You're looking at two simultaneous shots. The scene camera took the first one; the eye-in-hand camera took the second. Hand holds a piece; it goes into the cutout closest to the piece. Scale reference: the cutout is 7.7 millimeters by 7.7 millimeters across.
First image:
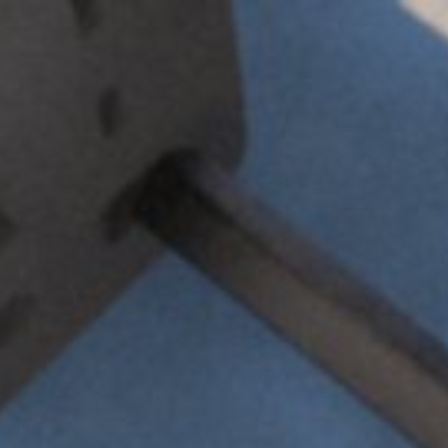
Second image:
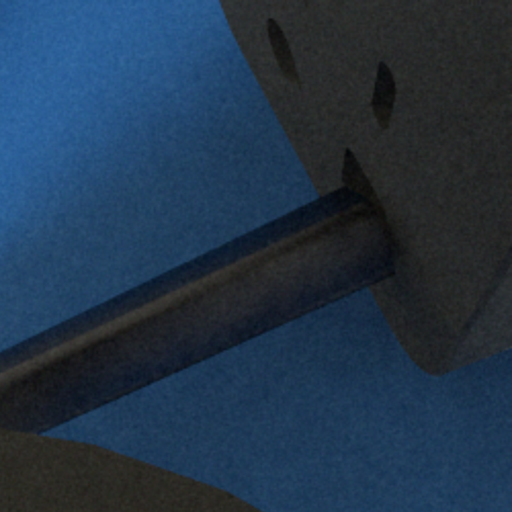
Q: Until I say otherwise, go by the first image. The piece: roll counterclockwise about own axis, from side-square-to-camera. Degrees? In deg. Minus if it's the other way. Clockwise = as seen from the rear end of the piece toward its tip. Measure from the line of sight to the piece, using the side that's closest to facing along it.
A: 28
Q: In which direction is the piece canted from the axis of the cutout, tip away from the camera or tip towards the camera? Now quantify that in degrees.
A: 0°
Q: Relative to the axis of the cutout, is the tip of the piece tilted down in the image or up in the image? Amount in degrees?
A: down, 1°
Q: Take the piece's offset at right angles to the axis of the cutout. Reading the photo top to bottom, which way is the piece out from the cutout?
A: Toward the top
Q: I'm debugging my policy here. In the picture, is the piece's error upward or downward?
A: Upward
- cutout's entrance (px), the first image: (131,205)
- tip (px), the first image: (163,182)
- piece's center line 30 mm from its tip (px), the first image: (403,373)
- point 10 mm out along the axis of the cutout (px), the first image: (208,269)
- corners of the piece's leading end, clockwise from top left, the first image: (156,155), (200,144), (170,208), (126,220)
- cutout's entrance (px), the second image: (363,198)
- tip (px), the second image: (368,230)
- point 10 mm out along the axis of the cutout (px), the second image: (249,250)
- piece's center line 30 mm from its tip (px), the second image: (44,381)
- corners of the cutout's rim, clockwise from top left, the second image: (346,141), (388,215), (378,251), (340,181)
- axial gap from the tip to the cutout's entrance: 1.1 mm
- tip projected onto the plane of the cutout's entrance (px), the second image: (382,223)
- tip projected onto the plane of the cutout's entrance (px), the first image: (154,175)
